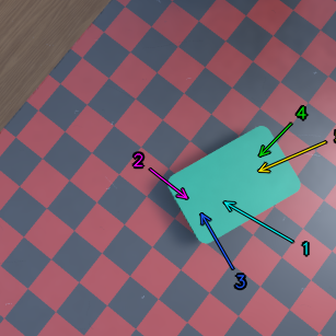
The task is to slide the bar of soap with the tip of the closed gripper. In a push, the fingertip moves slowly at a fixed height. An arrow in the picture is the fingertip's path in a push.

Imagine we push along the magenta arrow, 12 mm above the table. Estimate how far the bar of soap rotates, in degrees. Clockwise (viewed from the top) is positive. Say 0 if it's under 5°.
-20

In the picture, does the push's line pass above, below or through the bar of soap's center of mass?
Below it

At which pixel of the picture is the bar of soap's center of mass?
(232, 184)

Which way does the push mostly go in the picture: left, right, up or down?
right

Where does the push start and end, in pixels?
From (150, 169) to (186, 197)
